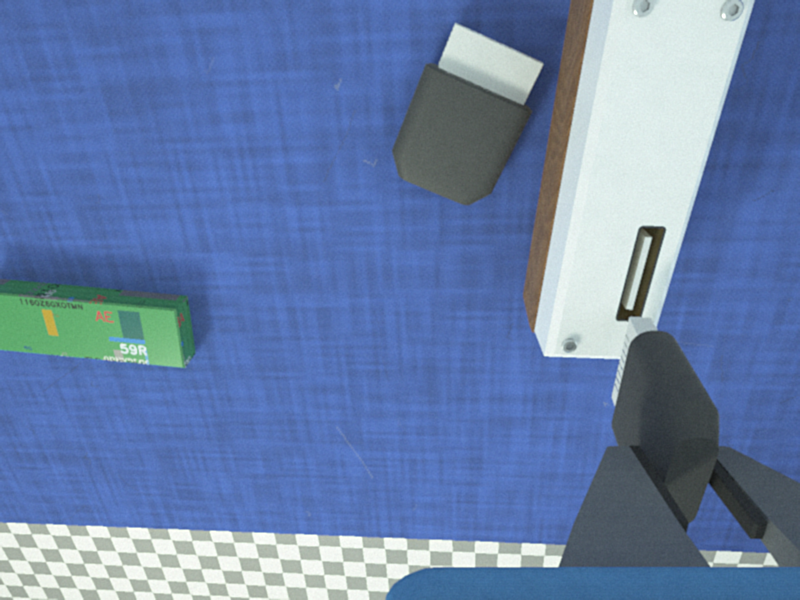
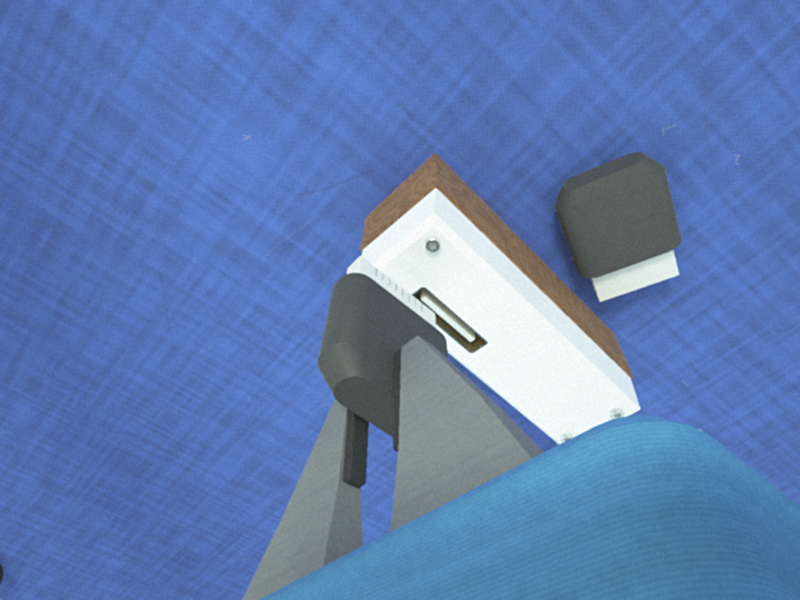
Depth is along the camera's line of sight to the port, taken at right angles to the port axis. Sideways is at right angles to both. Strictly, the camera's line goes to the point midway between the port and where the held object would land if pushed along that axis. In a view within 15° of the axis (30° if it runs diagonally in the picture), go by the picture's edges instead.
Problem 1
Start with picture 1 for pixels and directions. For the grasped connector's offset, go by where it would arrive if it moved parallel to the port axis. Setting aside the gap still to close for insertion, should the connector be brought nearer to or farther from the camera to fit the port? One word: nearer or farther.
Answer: nearer
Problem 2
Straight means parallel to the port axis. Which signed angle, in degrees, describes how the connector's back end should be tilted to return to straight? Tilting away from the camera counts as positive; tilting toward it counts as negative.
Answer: +4°
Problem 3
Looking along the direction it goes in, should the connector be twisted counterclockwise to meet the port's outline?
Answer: No.
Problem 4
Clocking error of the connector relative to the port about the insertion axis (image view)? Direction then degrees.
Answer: CCW 2 deg
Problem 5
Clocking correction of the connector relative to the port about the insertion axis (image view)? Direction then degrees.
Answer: CW 2 deg
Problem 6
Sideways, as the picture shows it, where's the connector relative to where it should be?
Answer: Too far left
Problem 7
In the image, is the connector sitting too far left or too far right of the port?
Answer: Left
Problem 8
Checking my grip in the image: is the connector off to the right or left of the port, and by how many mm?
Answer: Left, 14 mm
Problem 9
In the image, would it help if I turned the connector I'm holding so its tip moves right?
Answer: No
